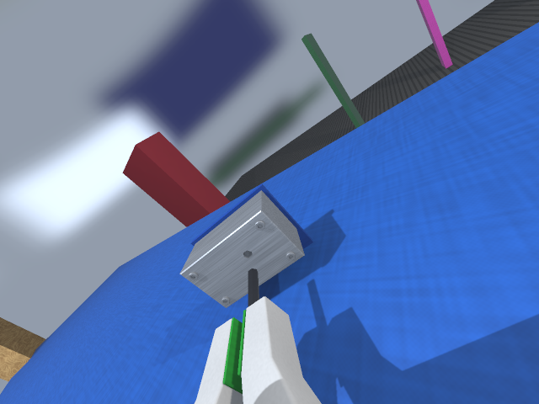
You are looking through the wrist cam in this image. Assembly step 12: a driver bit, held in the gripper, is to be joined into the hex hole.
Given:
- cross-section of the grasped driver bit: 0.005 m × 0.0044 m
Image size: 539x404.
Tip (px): (253, 271)
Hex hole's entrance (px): (247, 254)
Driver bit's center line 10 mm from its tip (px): (253, 288)
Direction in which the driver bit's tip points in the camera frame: [-0.09, -0.45, 0.89]
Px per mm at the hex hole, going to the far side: 1.6
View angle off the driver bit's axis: 45.7°
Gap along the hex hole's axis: 9 mm
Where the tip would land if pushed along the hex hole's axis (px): (253, 259)
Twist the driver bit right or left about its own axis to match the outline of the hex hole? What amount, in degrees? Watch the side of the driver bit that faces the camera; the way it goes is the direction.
Can't tell exactly from this view: somewhere between 23.0° left and 7.0° right. I'd look again from closer, or from another side.
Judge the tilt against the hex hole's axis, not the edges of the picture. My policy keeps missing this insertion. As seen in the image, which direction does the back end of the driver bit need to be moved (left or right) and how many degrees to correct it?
Left, 3.6 degrees
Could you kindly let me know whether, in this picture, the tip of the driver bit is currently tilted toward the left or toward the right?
The tip is tilted toward the left.
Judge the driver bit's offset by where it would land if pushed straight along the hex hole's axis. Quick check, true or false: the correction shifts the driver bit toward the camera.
True
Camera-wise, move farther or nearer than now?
Nearer
